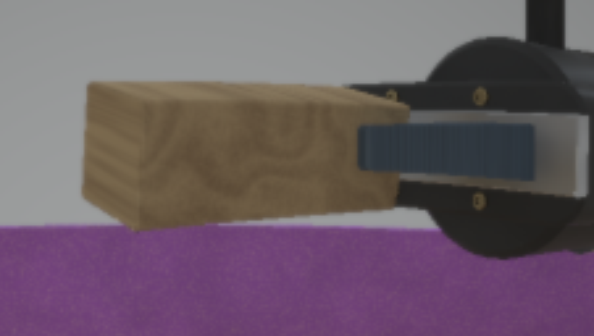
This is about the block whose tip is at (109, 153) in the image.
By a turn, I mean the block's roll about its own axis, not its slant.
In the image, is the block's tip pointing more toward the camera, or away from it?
Toward
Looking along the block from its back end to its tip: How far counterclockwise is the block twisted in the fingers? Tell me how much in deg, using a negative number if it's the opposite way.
13
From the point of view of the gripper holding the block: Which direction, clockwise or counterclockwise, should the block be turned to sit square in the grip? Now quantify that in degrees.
13° clockwise
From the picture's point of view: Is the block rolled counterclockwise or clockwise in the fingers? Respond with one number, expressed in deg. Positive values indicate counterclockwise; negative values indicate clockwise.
-13
